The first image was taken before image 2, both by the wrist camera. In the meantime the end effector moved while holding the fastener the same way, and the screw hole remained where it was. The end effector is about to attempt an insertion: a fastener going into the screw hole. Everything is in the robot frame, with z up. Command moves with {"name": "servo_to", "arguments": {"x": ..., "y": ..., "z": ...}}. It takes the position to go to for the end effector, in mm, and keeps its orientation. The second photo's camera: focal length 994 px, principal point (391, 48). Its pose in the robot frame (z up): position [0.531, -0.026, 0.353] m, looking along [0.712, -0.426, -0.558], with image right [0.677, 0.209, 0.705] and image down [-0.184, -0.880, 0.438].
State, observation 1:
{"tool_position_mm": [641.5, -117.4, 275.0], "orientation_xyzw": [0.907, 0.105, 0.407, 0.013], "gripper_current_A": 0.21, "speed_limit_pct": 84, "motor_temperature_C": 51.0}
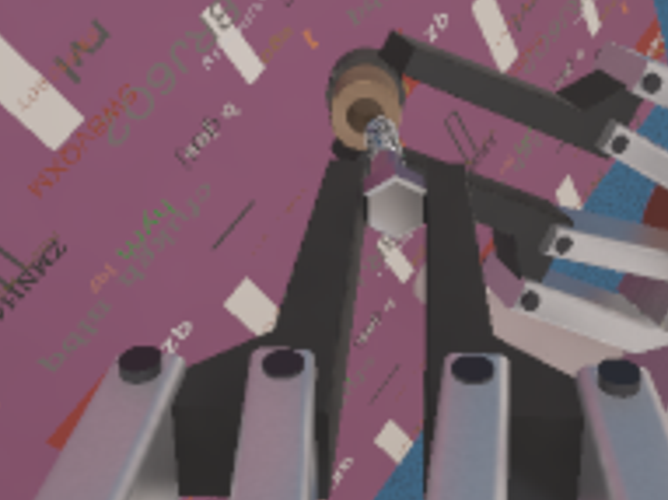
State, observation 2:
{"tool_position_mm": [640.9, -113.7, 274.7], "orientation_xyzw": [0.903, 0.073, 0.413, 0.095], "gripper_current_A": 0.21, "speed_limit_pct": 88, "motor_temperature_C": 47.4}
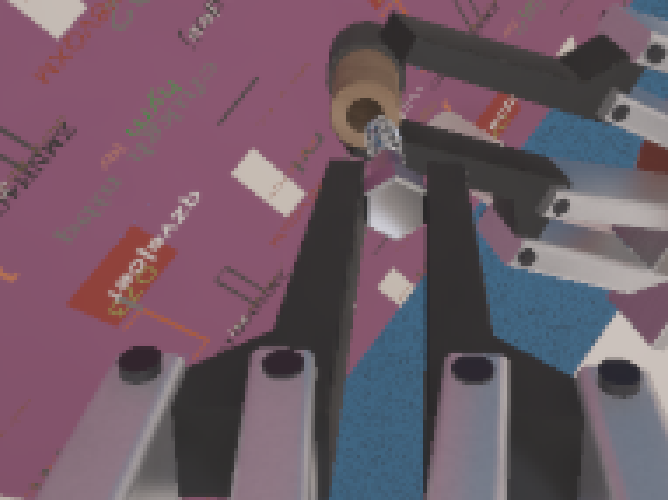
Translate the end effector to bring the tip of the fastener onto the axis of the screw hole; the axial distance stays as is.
{"name": "servo_to", "arguments": {"x": 638.8, "y": -111.7, "z": 272.1}}

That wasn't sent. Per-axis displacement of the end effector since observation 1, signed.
[-0.6, 3.7, -0.3]

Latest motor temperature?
47.4 C
